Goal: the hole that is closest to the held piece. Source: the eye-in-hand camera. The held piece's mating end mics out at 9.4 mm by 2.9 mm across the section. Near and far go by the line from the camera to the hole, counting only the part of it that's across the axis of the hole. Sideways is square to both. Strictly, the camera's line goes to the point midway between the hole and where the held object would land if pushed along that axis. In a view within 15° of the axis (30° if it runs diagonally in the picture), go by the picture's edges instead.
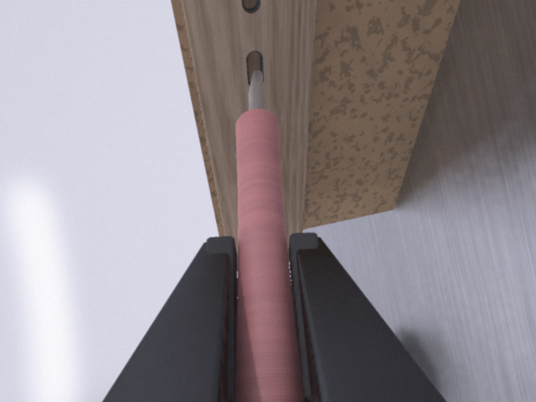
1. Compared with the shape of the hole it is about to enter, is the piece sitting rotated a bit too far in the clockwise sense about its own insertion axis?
Yes

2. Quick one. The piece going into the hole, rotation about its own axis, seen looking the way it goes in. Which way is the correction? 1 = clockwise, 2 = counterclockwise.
2

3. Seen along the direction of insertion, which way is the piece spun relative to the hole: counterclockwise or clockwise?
It's spun clockwise.

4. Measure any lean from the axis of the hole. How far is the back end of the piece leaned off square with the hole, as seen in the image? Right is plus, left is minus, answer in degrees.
-14°

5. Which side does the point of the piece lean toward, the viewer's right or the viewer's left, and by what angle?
The viewer's right, 14°

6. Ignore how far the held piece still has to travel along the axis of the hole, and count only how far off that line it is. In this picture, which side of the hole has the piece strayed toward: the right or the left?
It has strayed toward the left.

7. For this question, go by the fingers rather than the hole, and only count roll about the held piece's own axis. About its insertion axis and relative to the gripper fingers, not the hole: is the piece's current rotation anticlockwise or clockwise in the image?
clockwise

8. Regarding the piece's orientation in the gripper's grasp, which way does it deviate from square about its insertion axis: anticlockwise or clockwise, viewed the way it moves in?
Clockwise

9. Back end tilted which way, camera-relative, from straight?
Away from the camera.

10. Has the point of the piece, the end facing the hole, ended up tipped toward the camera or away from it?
Toward the camera

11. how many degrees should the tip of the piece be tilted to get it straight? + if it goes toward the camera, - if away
-4°

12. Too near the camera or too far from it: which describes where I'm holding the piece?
Too far from it.

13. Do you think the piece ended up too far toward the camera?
No

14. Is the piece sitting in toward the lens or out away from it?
out
